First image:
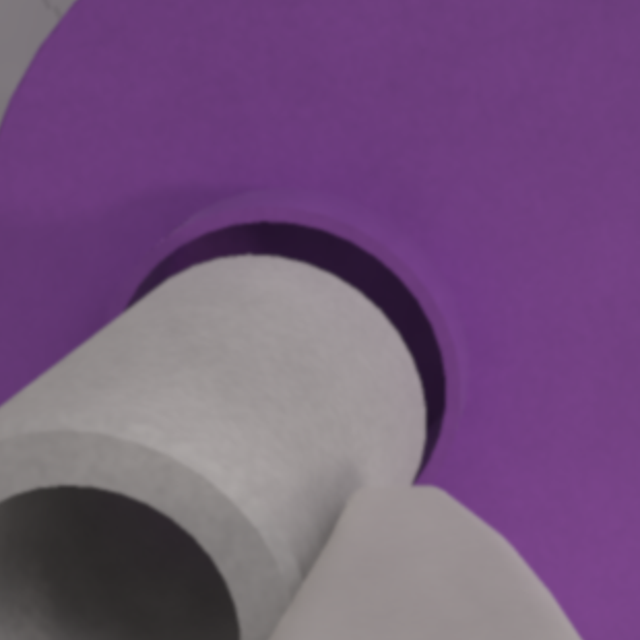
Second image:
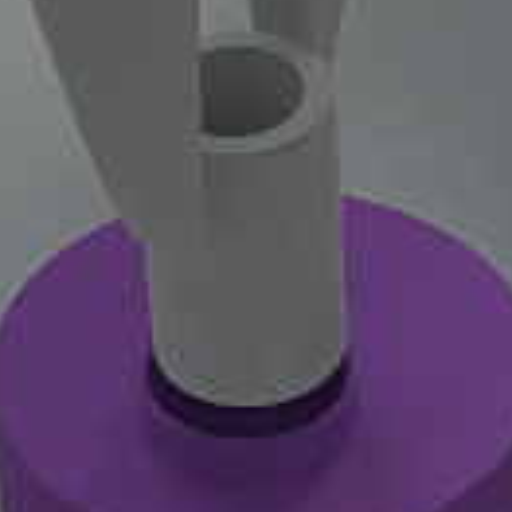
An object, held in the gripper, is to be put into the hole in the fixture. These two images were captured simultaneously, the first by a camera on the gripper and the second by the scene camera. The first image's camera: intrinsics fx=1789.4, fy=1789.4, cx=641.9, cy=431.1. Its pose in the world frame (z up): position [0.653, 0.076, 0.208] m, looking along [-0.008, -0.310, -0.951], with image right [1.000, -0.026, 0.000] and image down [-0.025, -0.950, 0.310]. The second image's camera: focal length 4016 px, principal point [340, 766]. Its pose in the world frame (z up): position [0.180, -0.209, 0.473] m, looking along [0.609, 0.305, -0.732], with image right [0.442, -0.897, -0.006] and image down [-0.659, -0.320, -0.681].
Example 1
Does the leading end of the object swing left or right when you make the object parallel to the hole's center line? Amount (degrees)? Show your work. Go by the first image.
Leading end at [264, 414]
50 mm back along its center line: [92, 624]
If it were straight, that would be at [121, 629]
The difference has a component of 28.2 px left
At about 14.26 px/mm, that's 28.2 / 14.26 = 2.0 mm
Its back end leans asin(2.0 / 50) = 2° that way, so its leading end points right
=> 2 degrees left
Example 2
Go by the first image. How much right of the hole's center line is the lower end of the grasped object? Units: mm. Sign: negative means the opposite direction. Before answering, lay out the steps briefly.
Leading end at [264, 414], hole at [279, 386]
Gap along the axis ≈ 6.9 mm
Pushed straight in, it lands at [278, 394]
Its miss has a component of 1.4 px left
Scale that way ≈ 9.97 px/mm
Offset = 1.4 / 9.97 = 0.1 mm
=> -0.1
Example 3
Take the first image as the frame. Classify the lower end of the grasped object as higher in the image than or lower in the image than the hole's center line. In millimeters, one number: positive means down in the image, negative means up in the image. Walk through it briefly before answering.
Leading end at [264, 414], hole at [279, 386]
Gap along the axis ≈ 6.9 mm
Pushed straight in, it lands at [278, 394]
Its miss has a component of 7.9 px down in the image
Scale that way ≈ 9.57 px/mm
Offset = 7.9 / 9.57 = 0.8 mm
=> 0.8
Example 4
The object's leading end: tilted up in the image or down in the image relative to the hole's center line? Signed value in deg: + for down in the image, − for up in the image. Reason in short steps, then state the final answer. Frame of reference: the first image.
Leading end at [264, 414]
50 mm back along its center line: [92, 624]
If it were straight, that would be at [121, 629]
The difference has a component of 4.9 px up in the image
At about 13.14 px/mm, that's 4.9 / 13.14 = 0.4 mm
Its back end leans asin(0.4 / 50) = 0° that way
=> 0
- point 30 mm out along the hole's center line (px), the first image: [210, 487]
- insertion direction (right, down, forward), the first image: [0.00, -0.31, 0.95]
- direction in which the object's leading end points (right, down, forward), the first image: [0.04, -0.30, 0.95]
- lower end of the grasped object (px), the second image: [250, 339]
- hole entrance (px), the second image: [247, 369]
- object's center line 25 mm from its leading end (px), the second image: [242, 222]
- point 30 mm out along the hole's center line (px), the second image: [242, 226]
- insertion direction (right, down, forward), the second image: [0.01, 0.68, 0.73]
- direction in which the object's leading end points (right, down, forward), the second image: [0.03, 0.66, 0.75]
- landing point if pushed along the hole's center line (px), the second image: [251, 371]
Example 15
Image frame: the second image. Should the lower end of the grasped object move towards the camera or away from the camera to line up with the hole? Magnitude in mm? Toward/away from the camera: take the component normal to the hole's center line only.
0.5 mm away
